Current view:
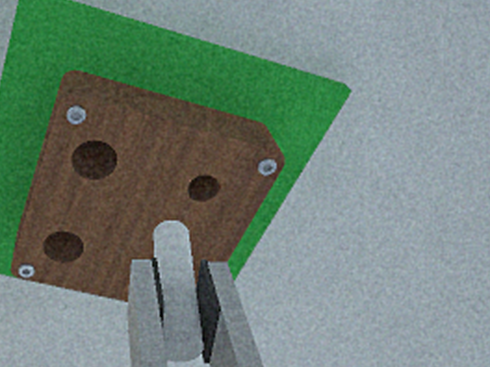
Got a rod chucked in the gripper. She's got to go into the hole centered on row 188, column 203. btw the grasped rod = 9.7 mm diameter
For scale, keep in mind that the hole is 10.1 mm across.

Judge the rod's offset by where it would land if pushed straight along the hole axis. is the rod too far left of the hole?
yes
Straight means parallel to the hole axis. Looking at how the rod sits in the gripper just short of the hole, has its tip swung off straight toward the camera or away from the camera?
Its tip has swung 4° away from the camera.
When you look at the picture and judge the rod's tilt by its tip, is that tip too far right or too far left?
The tip is too far right.
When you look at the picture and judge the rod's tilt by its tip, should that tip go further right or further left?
The tip should go further left.
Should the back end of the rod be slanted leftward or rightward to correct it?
It should be slanted rightward.
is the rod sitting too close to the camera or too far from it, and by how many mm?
too close to the camera, 4.8 mm
